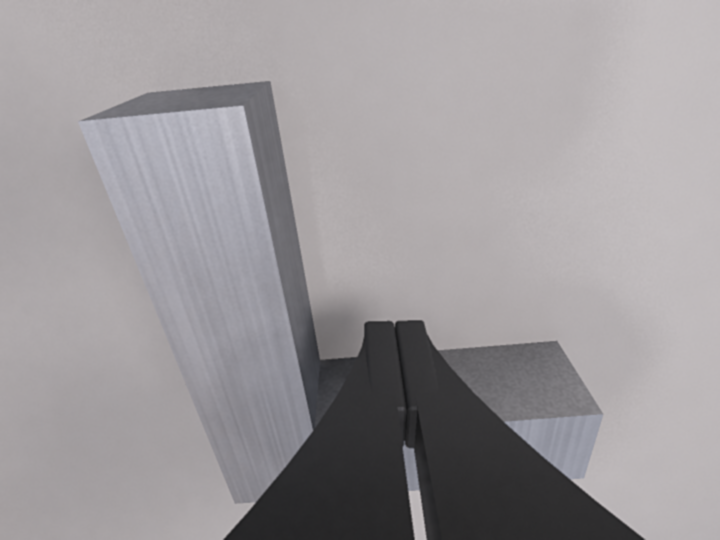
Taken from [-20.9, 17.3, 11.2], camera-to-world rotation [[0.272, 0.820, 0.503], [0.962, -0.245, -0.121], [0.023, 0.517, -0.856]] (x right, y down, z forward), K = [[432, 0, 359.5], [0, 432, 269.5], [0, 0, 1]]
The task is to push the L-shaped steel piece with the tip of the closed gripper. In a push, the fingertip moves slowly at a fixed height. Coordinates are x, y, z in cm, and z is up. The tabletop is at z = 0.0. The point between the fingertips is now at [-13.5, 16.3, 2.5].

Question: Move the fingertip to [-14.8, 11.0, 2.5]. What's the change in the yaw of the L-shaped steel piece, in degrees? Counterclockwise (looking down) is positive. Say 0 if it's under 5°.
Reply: 14

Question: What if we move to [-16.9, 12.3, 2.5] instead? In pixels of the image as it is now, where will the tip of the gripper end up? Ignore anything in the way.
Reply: [191, 268]

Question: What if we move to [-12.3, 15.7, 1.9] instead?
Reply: [381, 363]

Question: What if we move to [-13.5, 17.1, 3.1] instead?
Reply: [426, 348]
